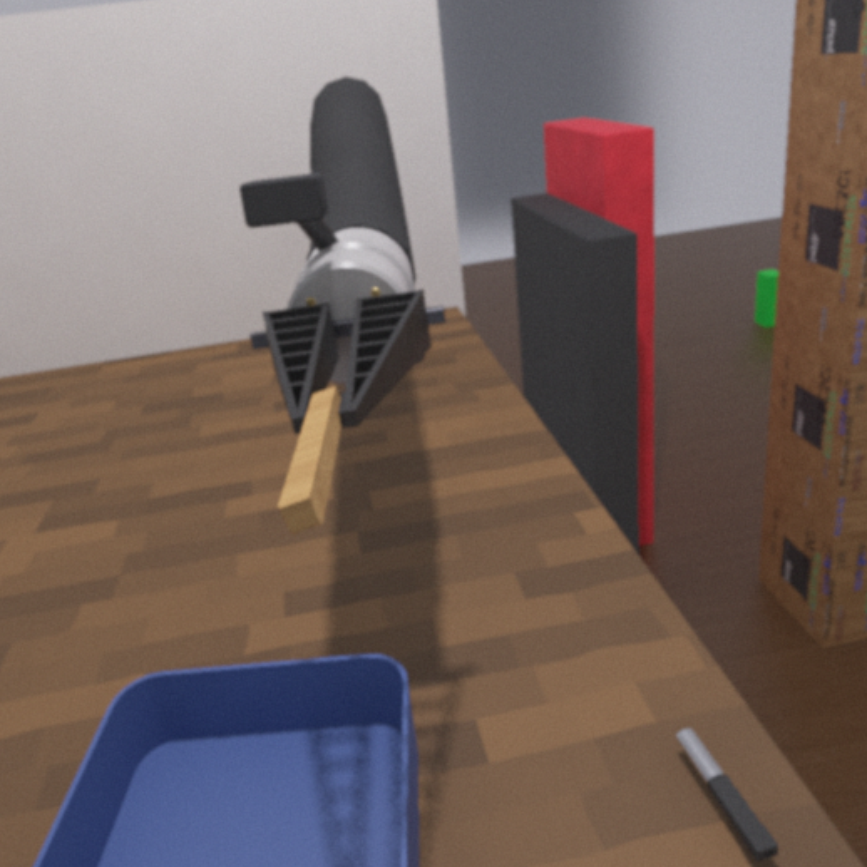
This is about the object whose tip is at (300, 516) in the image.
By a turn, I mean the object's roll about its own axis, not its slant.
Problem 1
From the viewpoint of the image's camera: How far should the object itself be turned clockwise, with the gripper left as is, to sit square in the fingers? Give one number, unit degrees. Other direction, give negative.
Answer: 13

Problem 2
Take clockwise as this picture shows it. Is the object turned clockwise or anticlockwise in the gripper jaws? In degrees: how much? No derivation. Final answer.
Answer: Anticlockwise, 13 degrees

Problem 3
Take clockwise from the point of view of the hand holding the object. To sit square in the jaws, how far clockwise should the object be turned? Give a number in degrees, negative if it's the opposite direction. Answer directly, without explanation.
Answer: -13

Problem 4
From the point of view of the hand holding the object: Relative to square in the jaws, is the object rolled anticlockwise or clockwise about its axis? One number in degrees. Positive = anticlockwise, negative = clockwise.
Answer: -13
